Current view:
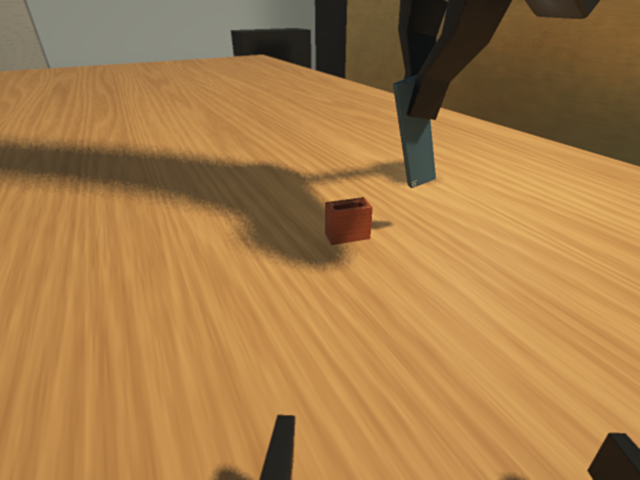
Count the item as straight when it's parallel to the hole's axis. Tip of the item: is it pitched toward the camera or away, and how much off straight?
Away, 7.7°
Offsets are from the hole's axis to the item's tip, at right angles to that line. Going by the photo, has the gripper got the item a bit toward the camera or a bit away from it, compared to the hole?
A bit away from the camera, 12 mm.
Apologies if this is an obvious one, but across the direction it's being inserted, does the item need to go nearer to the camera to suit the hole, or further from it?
nearer
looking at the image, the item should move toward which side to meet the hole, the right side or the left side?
the left side
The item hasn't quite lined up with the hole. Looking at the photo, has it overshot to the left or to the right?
It has overshot to the right.
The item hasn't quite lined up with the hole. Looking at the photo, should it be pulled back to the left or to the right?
It should be pulled back to the left.
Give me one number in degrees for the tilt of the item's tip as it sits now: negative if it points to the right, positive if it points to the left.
-13.6°
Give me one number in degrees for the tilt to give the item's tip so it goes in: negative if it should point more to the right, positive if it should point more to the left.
+13.6°
